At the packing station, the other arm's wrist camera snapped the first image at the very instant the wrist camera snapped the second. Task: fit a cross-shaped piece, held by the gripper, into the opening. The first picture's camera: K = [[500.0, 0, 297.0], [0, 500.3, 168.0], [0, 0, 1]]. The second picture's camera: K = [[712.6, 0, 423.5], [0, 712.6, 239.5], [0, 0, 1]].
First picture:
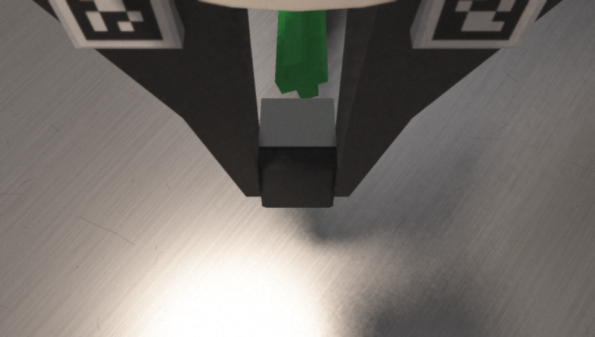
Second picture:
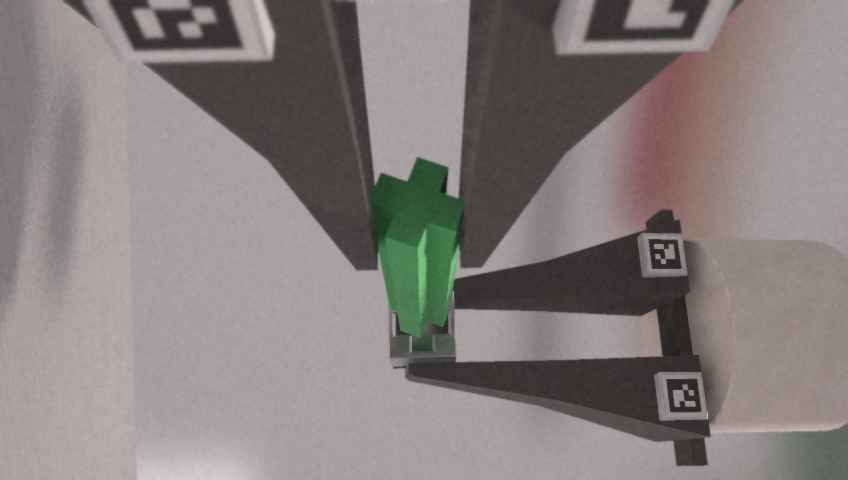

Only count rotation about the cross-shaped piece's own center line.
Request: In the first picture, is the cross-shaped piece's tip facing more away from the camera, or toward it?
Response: Toward

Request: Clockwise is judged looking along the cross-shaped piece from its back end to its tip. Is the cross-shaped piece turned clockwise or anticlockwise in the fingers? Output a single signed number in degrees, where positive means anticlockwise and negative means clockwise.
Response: -21

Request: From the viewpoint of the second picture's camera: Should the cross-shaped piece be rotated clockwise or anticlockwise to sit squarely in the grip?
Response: Anticlockwise

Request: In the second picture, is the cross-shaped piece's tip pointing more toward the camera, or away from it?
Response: Away
